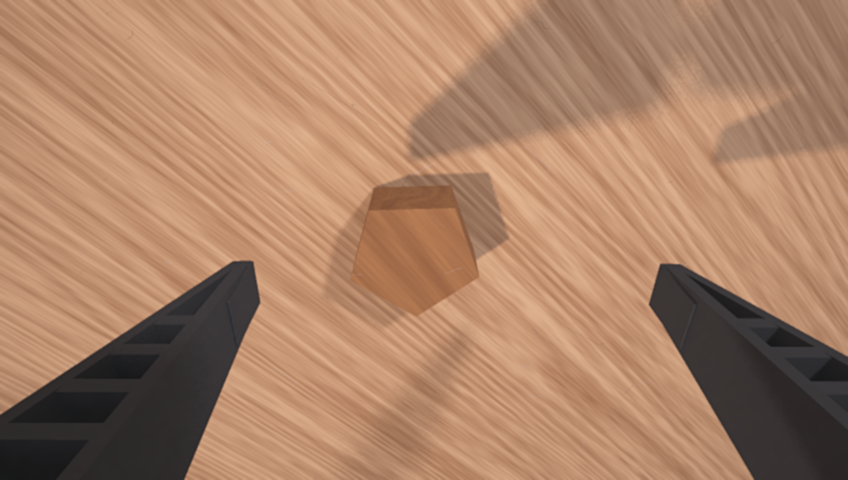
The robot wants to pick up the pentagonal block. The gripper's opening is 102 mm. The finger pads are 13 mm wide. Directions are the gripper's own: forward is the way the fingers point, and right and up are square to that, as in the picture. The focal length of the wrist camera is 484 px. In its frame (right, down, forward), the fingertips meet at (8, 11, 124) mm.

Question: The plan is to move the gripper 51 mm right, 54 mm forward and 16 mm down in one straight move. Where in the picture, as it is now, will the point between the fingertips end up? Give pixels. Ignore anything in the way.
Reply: (581, 241)

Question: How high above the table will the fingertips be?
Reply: 13 mm

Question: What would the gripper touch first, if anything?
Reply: The pentagonal block

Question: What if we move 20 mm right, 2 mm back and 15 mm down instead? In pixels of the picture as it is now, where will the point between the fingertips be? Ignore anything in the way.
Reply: (530, 335)

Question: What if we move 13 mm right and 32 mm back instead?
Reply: (533, 372)
